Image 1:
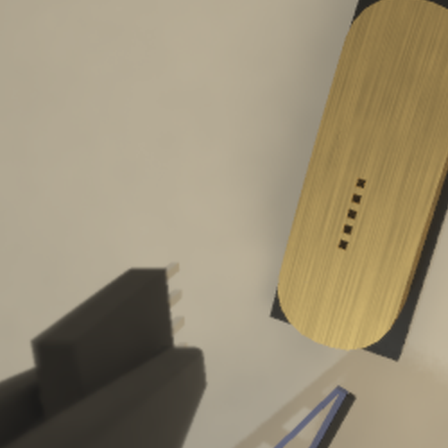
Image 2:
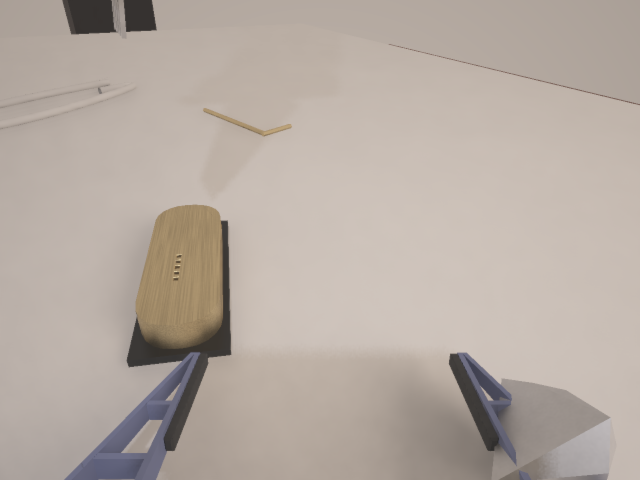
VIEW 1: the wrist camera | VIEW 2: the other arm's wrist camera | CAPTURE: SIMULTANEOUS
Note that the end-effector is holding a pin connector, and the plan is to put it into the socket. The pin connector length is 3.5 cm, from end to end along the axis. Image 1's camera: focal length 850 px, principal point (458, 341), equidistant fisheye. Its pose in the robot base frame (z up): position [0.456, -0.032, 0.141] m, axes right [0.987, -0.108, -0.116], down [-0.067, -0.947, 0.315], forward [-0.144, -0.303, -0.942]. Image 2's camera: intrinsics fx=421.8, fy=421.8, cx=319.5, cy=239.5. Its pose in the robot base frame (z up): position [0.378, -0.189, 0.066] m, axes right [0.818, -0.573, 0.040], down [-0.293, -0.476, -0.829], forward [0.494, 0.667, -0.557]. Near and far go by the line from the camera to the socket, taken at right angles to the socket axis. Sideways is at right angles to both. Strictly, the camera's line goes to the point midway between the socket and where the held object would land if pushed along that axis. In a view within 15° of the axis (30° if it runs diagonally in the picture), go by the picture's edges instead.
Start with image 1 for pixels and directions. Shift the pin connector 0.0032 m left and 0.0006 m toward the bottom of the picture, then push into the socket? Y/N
No. That move goes the wrong way. Swing the pin connector's rear end 7° left, pivoting on its tip. Twist it 18° clockwise, as seen from its rear end. Shift the pin connector 0.0032 m right and 0.0006 m toward the bottom of the picture. Then slide it straight in.
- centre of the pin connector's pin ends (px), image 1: (180, 320)
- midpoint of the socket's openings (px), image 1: (351, 214)
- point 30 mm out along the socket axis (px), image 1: (312, 243)
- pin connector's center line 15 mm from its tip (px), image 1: (140, 362)
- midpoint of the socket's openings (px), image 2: (177, 266)
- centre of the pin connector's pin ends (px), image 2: (120, 33)
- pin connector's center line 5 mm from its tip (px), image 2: (118, 12)
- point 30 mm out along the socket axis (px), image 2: (163, 195)
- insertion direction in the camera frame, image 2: [-0.04, 0.83, 0.56]
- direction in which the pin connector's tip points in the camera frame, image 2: [-0.15, 0.84, 0.51]
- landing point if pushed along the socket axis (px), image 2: (168, 268)
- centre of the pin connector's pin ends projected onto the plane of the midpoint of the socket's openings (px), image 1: (336, 211)
